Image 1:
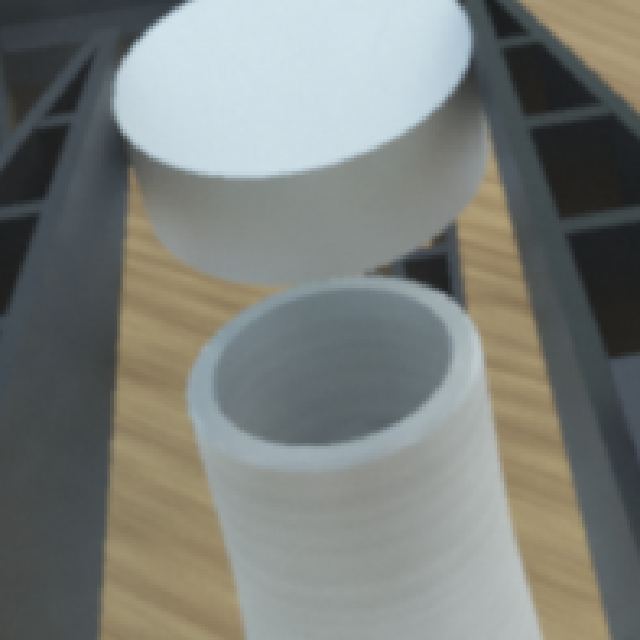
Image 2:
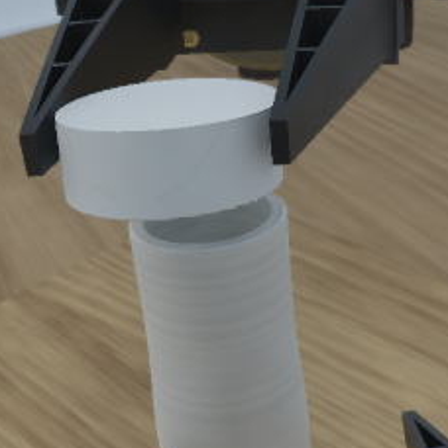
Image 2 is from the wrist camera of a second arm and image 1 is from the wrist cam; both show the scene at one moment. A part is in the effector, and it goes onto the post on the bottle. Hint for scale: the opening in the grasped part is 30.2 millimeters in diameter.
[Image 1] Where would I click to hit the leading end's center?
(317, 169)
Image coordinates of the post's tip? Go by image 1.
(332, 362)
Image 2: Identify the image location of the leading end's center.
(174, 182)
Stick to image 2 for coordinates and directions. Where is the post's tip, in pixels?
(207, 213)
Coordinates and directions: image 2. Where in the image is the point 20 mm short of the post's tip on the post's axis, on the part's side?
(195, 109)
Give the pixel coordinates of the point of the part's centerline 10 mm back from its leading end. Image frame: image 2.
(169, 122)
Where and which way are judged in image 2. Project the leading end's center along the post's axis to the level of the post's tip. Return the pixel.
(183, 252)
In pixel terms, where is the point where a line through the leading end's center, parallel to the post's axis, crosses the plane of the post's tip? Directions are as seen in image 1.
(338, 271)
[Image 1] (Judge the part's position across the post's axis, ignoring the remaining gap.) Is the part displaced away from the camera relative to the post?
Yes
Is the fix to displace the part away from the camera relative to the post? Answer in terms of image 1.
No
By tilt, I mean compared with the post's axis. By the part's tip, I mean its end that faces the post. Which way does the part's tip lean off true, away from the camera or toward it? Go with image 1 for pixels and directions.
Away
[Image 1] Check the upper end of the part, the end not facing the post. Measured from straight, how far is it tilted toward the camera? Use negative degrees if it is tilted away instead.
5.5°
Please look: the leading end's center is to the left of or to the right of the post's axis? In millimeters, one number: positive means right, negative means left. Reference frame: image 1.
2.5
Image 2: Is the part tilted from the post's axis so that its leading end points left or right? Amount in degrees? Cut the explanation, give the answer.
2.2° left
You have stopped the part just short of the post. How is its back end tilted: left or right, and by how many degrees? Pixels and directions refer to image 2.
Right, 2.2°
